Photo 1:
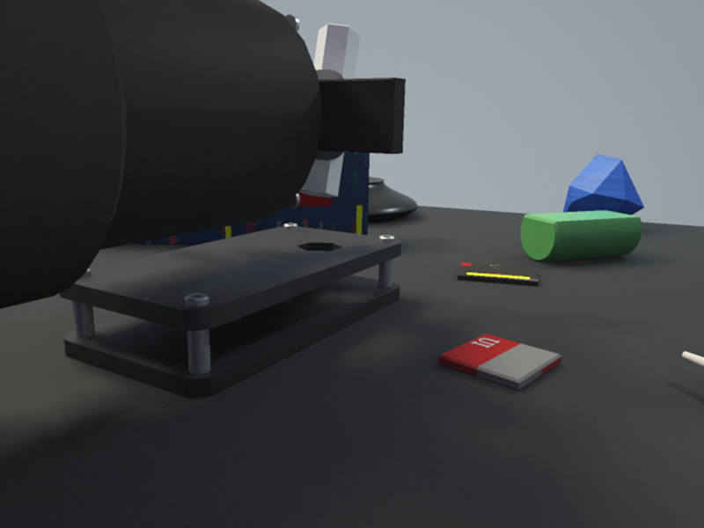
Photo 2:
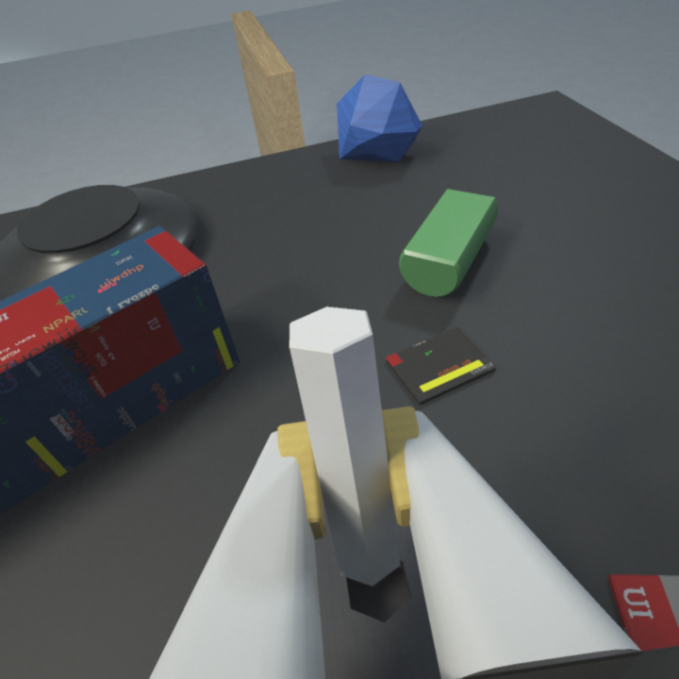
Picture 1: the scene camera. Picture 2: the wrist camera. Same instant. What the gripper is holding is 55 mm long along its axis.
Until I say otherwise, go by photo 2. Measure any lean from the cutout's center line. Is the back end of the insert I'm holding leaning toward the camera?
No.

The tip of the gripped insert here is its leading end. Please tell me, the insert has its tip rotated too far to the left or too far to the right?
Too far to the right.

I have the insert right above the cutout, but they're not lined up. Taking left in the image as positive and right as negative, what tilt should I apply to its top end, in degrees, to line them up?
-1.5°

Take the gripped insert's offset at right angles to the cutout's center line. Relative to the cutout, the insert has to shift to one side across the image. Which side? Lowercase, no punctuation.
right

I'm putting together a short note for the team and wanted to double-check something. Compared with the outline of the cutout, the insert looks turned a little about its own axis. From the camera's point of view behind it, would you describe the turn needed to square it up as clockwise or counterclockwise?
Counterclockwise
